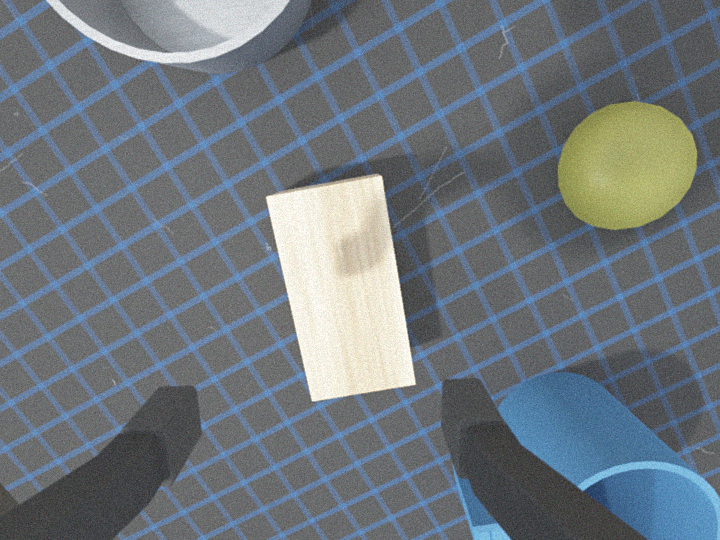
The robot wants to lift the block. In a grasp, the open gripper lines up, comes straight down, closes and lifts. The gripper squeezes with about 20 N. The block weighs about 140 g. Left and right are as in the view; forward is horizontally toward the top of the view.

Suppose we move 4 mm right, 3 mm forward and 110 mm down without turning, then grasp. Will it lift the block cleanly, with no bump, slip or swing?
Yes.

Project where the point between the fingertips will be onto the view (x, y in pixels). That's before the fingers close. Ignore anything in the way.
[344, 286]

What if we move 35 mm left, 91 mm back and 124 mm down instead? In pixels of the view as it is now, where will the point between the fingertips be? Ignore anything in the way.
[281, 433]

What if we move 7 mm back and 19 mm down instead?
[325, 395]

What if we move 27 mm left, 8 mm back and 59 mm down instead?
[264, 346]

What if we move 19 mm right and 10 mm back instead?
[388, 439]

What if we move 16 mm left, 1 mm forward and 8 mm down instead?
[267, 390]

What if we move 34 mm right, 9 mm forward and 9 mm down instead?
[442, 363]
